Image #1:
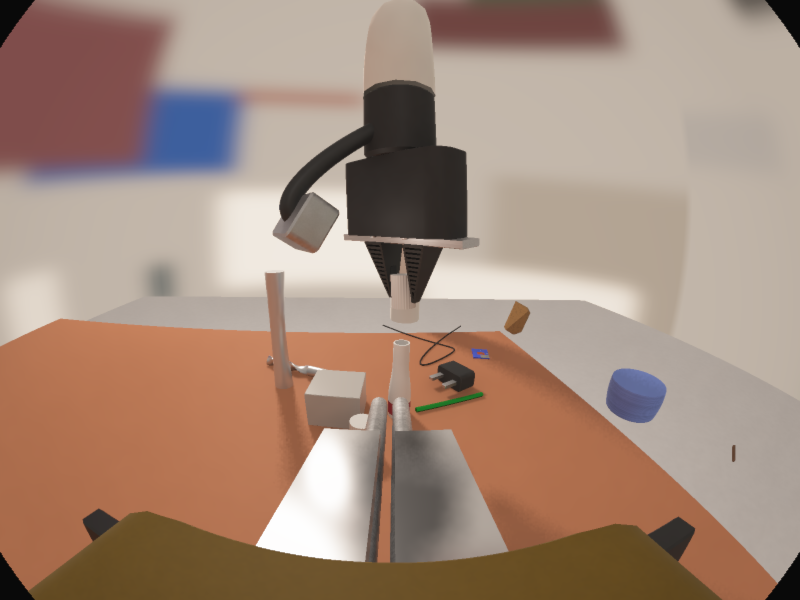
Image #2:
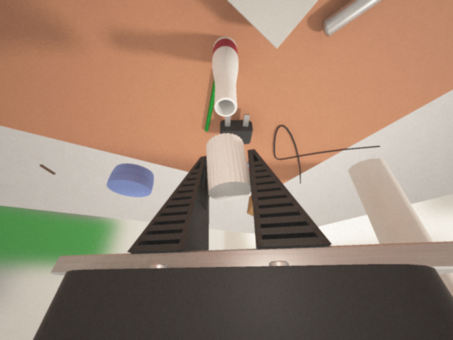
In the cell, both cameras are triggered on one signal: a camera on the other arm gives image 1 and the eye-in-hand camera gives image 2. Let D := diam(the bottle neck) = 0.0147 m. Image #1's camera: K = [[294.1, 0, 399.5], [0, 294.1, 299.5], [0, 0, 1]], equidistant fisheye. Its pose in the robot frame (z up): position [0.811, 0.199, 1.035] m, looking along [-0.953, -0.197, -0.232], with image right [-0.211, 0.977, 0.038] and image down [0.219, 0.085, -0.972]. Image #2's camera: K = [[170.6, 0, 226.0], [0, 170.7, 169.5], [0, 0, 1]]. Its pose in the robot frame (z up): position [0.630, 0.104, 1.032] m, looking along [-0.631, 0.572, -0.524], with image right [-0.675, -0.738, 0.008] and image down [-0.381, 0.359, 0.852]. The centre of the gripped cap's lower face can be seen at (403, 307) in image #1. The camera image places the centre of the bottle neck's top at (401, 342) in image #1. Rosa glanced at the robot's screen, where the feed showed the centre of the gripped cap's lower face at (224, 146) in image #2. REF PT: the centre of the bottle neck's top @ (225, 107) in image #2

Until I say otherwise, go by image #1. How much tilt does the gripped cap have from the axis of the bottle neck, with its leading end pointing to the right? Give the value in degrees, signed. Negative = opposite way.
+4
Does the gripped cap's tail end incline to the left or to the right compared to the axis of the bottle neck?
Left
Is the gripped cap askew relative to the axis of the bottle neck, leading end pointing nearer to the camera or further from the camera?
Nearer
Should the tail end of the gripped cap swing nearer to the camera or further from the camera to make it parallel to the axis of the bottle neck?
Nearer
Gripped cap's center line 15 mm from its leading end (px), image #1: (403, 289)
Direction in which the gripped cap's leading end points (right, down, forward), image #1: [0.03, 0.98, 0.17]
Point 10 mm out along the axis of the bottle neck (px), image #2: (225, 118)
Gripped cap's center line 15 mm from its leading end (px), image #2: (227, 169)
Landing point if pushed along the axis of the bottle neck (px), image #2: (224, 107)
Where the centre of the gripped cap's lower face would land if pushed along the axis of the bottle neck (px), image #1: (402, 342)
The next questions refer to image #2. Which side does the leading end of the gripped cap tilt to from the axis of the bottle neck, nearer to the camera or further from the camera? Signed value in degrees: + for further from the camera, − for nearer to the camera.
+1
